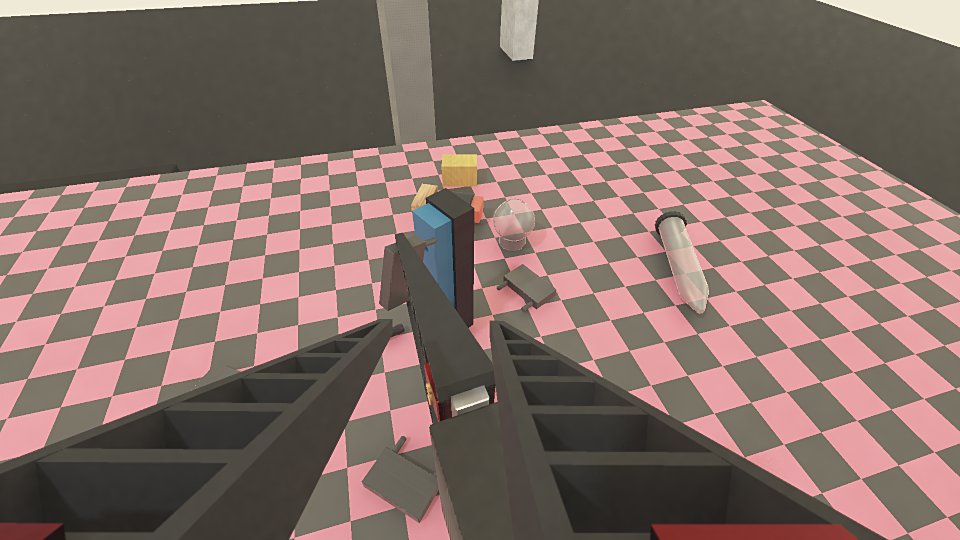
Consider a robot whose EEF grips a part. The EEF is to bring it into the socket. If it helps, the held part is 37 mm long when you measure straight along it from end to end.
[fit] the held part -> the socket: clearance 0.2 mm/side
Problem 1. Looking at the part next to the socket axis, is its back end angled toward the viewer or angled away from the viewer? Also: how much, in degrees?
15.9 degrees toward
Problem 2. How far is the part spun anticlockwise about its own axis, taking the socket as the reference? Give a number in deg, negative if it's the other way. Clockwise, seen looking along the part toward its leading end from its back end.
-0.4
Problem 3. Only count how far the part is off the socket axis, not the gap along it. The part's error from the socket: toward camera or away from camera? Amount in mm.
Toward camera, 20.2 mm.
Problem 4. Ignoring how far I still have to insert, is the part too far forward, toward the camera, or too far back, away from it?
It's too far forward.
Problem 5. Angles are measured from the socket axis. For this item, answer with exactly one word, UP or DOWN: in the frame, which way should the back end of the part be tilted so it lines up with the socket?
DOWN
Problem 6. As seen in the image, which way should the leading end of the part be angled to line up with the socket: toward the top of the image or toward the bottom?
top
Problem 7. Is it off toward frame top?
Yes
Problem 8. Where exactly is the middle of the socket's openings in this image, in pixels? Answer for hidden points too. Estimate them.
[428, 265]
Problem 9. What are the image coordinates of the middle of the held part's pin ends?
[431, 260]
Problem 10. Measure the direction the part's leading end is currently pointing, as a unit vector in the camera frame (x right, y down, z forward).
[0.63, -0.32, 0.70]
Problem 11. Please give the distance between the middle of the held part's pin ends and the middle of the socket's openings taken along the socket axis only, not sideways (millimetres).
5.1
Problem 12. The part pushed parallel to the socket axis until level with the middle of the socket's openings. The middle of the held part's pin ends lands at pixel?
[437, 257]
